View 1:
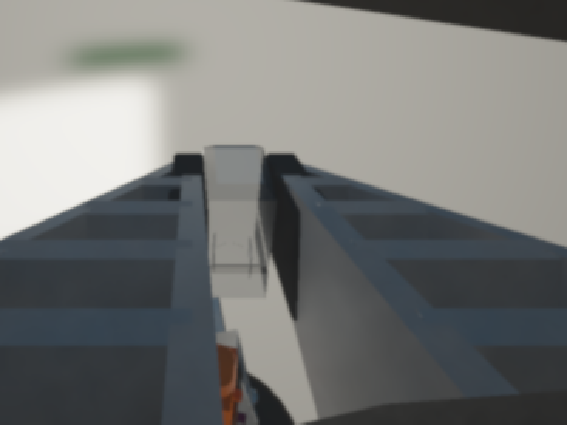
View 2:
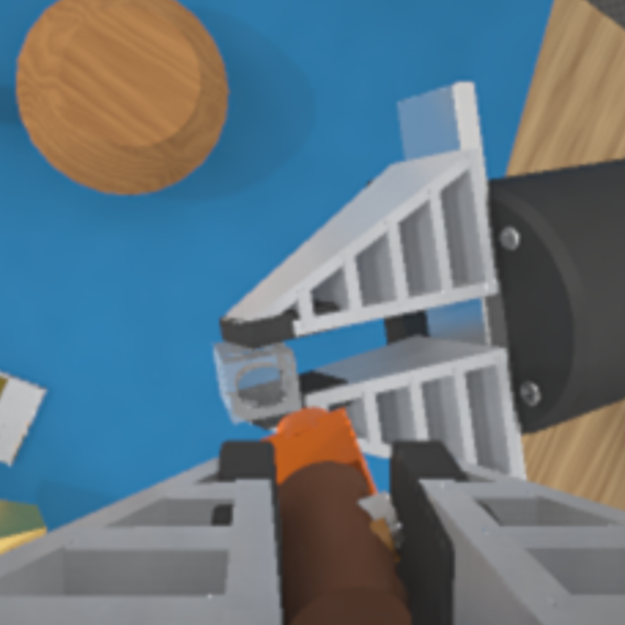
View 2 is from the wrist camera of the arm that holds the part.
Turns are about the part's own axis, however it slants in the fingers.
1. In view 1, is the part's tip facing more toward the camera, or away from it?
Toward
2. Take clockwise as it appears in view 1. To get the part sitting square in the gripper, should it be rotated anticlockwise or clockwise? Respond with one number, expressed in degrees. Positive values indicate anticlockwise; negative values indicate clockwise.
22
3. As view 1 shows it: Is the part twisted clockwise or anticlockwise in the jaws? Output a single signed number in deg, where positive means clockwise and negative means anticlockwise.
22
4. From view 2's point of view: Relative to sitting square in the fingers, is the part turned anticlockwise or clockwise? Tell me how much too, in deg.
22° anticlockwise
